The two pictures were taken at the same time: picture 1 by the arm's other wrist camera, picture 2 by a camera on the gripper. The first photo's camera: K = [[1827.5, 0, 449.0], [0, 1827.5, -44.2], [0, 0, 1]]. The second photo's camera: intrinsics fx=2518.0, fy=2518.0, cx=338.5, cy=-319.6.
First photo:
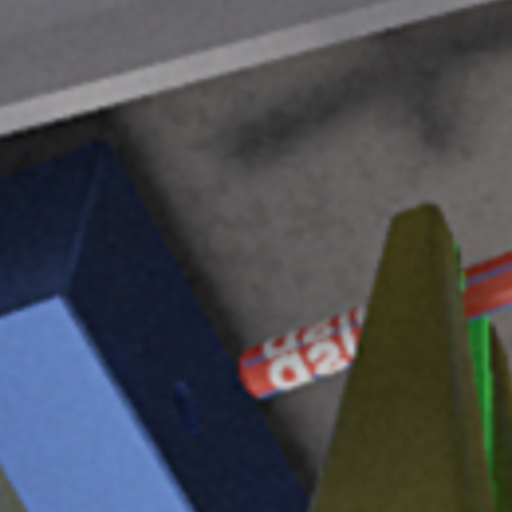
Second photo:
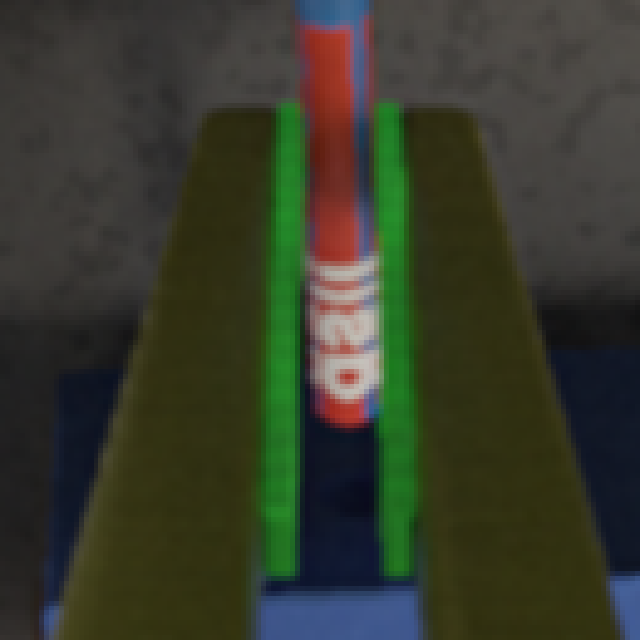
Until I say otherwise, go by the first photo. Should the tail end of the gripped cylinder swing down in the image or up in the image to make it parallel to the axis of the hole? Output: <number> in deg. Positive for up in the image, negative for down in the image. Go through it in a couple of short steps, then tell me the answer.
Tip at x=247, y=375
20 mm back along its center line: x=445, y=302
If it were straight, that would be at x=448, y=305
The difference has a component of 3.4 px up in the image
At about 11.18 px/mm, that's 3.4 / 11.18 = 0.3 mm
Its tail end leans asin(0.3 / 20) = 1° that way, so its tip points down in the image
=> -1

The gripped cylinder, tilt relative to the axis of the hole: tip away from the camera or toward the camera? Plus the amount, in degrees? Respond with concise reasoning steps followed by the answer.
If it were straight, the gripped cylinder would be seen about 72° from end-on
It's seen about 70° from end-on
Its tail end leans 72 - 70 = 2° toward the camera, so its tip points away from the camera
=> away, 2°

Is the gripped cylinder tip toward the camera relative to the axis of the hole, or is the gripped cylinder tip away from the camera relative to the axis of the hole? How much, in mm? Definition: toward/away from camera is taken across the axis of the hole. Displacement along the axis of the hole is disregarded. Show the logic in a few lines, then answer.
The first photo: tip at x=247, y=375, hole at x=185, y=406
The second photo: tip at x=348, y=409, hole at x=355, y=493
Let g be the gap along the axis, d the offset away from the first photo's camera, and s the offset downward in the first photo
s ≈ -0.8 mm
In the first photo it looks 6.2 mm out along the axis: 0.94 g + 0.34 d = 6.2
In the second photo it looks -0.5 mm across the axis (right is positive): 0.49 d + 0.87 s = -0.5
Solving: g = 6.5 mm, d = 0.4 mm
=> away, 0.4 mm

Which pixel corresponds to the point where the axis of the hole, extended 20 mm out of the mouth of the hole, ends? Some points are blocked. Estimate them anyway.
x=384, y=336

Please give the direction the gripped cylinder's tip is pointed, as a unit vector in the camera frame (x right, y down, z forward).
[-0.91, 0.37, 0.17]

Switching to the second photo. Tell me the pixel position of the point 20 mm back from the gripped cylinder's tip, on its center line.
x=339, y=161

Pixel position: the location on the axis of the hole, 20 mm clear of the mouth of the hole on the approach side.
x=356, y=246

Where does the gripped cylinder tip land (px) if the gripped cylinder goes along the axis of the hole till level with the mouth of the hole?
x=348, y=486

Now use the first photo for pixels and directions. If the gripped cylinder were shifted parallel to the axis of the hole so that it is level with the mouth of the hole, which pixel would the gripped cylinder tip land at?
x=184, y=397

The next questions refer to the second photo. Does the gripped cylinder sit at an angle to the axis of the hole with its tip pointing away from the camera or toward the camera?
away
